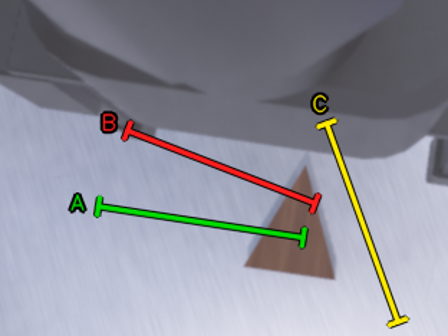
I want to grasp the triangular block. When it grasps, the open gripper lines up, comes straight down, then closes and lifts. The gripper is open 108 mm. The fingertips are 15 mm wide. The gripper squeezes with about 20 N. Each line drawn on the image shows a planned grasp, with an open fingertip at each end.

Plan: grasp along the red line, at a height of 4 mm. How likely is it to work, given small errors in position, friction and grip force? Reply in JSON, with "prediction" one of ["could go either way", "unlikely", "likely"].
{"prediction": "unlikely"}
